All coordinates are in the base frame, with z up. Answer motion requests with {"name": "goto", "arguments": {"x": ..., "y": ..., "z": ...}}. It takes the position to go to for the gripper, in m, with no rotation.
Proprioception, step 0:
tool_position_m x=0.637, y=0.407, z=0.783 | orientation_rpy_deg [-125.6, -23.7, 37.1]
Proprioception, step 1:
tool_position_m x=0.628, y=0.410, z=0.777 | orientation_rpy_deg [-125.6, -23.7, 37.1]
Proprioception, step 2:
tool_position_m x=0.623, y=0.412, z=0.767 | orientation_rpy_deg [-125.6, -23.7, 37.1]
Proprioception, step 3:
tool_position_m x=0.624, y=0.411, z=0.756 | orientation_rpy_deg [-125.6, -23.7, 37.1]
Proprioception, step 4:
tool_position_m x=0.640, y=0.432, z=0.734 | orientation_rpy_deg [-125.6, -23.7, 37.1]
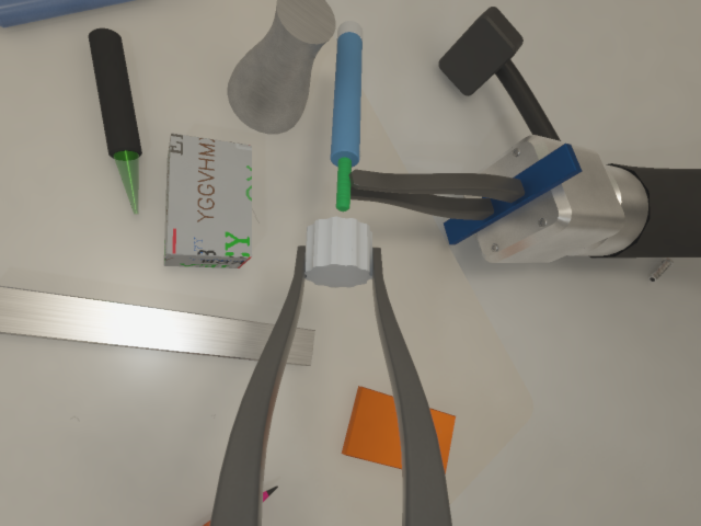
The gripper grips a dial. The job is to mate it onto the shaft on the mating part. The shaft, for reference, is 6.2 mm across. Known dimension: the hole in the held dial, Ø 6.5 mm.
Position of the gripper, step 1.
x=0.628, y=0.410, z=0.777

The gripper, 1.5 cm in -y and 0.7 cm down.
{"name": "goto", "arguments": {"x": 0.640, "y": 0.417, "z": 0.727}}
